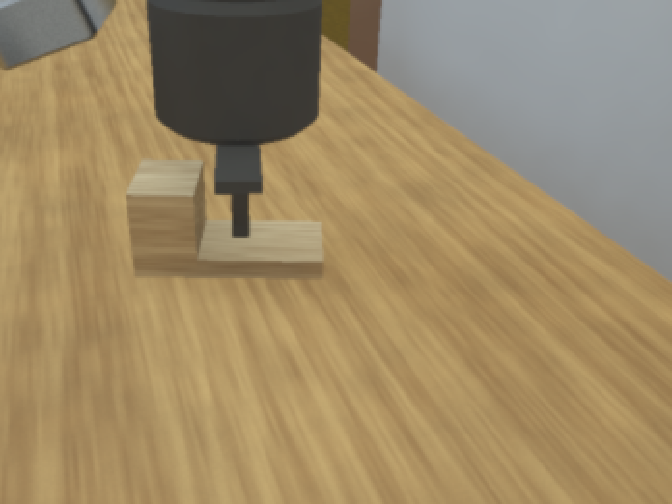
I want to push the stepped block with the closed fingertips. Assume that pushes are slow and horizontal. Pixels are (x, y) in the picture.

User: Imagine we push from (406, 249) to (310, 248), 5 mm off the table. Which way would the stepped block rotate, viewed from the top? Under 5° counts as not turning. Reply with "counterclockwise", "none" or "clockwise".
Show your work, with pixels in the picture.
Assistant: In the picture, it goes mostly left.
The center of mass is at (199, 227). Projected to the push's height, it's at (200, 247).
The push's line passes through the center of mass.
Pushing left, through the center of mass, slides it with almost no turn.
Answer: none
